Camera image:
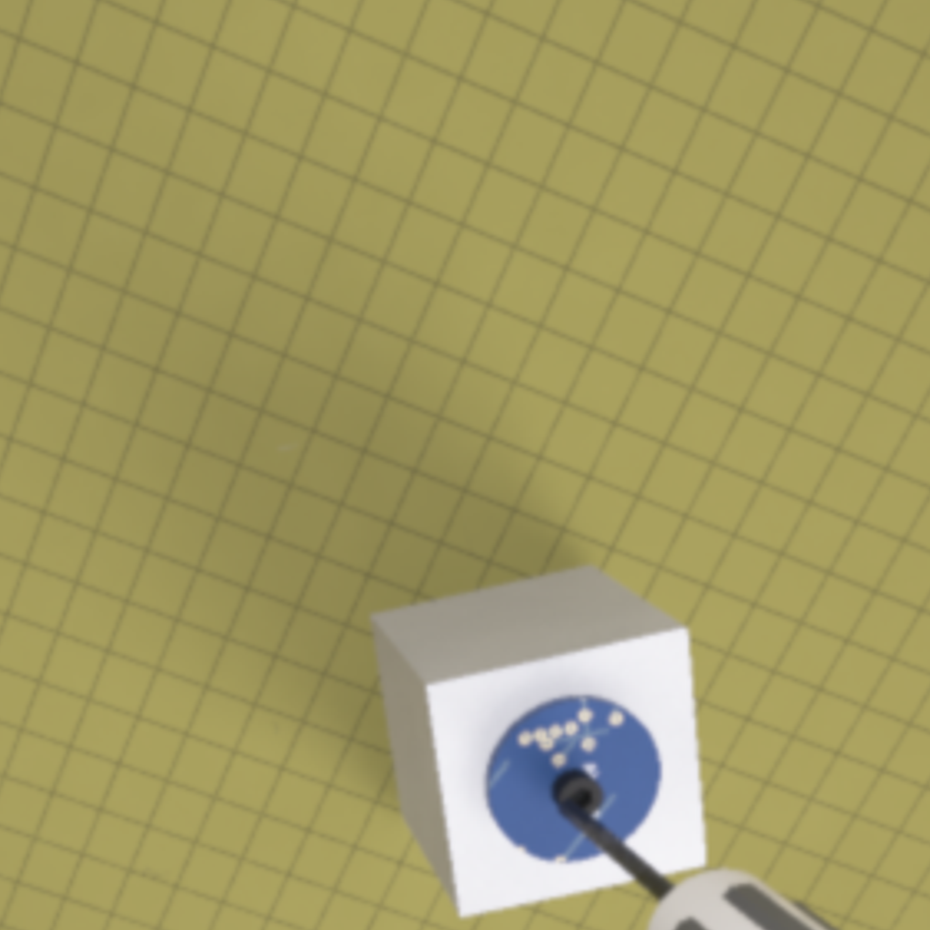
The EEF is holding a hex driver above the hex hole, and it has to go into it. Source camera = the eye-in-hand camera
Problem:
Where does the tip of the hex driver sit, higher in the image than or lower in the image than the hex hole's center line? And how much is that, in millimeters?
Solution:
Lower, 1 mm
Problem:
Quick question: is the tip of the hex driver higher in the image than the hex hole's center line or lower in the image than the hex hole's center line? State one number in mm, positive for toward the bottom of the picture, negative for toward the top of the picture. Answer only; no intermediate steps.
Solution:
+1
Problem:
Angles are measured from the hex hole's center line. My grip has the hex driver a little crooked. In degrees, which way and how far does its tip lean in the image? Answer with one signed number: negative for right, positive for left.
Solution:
4°
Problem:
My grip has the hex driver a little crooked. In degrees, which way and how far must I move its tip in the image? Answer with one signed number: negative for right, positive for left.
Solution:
-4°
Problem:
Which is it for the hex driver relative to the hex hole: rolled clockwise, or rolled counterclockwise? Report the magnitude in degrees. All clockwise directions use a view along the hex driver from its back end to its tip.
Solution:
Unclear from this view: probably between 26 deg clockwise and 16 deg counterclockwise. I'd look again from closer, or from another side.
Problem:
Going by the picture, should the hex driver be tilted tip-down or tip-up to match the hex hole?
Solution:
tip-up
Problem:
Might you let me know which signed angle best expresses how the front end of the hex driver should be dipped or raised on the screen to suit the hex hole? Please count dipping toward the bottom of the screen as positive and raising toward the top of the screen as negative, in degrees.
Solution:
-2°
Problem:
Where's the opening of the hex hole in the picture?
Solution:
(581, 799)
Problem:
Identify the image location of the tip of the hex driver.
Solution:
(566, 806)
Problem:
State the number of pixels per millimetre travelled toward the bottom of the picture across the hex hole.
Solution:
6.1
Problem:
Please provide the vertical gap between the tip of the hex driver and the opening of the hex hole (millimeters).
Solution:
2 mm
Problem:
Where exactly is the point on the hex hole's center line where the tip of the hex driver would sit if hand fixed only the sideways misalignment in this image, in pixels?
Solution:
(585, 803)
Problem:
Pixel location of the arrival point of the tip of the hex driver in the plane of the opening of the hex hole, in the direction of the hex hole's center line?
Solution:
(562, 802)
